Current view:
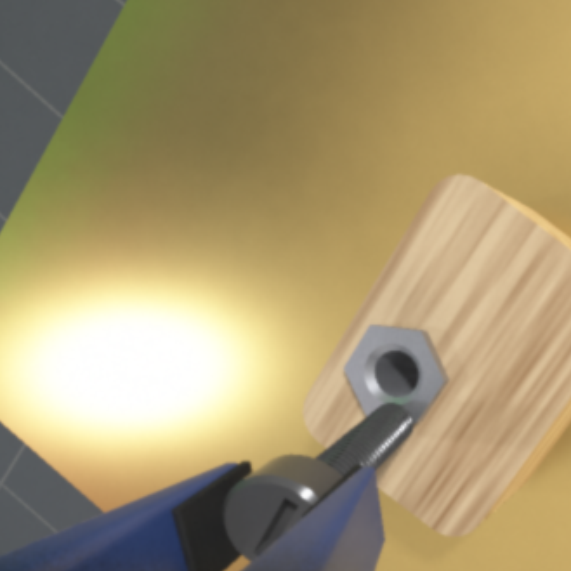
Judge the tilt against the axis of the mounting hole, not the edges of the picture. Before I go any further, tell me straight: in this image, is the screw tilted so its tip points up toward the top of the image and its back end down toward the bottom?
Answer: Yes

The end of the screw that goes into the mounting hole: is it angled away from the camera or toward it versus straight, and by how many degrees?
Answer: Away from the camera, 2°

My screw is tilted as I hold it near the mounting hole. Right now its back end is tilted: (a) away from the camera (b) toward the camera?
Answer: b

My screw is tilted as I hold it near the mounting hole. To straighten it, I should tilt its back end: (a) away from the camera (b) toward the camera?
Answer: a

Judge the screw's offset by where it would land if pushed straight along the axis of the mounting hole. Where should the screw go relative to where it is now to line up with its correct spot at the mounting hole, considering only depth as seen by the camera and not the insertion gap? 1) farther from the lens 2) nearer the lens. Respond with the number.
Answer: 2

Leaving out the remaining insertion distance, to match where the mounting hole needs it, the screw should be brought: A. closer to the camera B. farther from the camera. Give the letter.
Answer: A

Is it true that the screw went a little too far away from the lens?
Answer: Yes

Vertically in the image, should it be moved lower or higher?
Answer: Higher
